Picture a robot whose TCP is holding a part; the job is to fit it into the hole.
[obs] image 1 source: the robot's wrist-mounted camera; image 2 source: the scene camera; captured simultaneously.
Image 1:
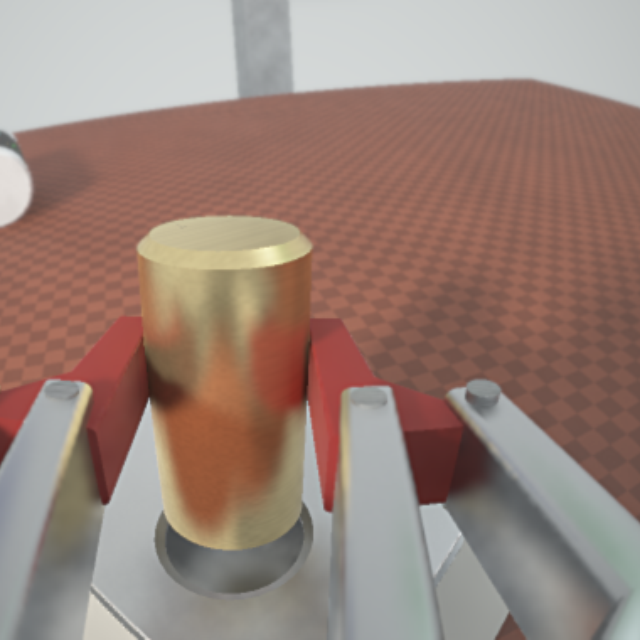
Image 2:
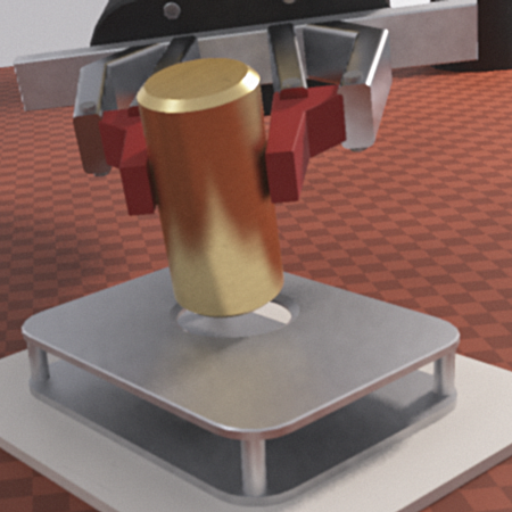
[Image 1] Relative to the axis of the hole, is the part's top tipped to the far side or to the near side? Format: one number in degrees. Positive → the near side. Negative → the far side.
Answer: -10
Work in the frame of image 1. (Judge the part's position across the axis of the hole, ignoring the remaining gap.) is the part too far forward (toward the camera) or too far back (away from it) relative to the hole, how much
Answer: too far back, 1.9 mm
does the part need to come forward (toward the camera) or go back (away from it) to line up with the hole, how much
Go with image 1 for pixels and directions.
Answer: forward, 1.9 mm
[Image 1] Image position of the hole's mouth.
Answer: [233, 531]
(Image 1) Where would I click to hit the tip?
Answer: [232, 507]
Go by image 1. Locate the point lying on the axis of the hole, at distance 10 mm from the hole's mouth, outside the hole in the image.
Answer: [227, 505]
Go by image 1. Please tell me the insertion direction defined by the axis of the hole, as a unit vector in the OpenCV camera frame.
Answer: [0.06, 0.92, 0.40]
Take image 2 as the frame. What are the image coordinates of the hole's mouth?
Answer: [233, 311]
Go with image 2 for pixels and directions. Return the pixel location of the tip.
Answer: [229, 291]
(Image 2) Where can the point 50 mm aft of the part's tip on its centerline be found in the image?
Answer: [201, 109]
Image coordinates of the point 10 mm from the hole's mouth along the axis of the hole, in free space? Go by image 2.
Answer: [231, 275]
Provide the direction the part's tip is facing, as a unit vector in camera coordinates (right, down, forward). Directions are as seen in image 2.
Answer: [0.20, 0.83, 0.52]
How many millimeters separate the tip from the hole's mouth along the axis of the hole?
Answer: 6.3 mm
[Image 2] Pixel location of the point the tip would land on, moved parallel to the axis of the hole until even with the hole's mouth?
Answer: [230, 314]
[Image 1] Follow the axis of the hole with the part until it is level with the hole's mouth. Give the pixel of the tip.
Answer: [236, 523]
